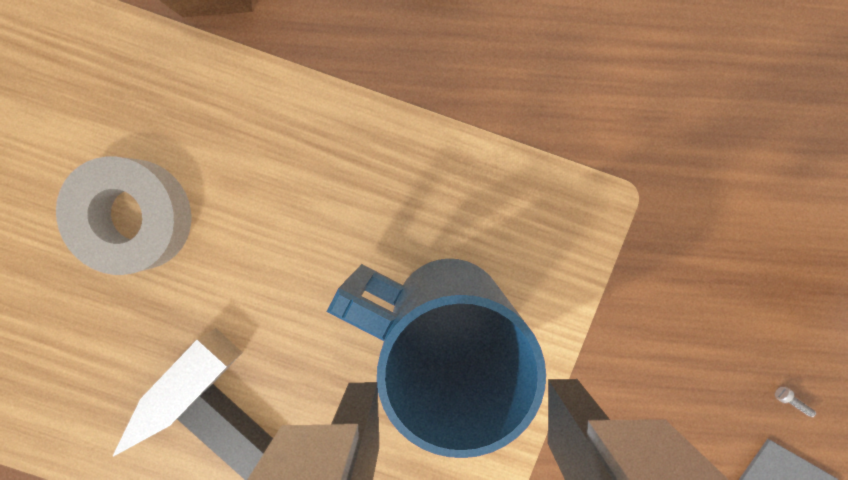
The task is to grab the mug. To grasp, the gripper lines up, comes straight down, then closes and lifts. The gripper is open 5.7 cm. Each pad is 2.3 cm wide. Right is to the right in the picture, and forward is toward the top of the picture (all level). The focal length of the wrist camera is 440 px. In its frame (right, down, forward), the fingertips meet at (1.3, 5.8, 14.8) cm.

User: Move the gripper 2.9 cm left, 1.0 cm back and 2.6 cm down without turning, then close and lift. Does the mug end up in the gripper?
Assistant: No

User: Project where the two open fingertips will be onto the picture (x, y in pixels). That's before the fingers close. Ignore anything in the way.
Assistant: (313, 405) and (456, 403)

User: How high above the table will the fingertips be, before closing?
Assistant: 10.4 cm
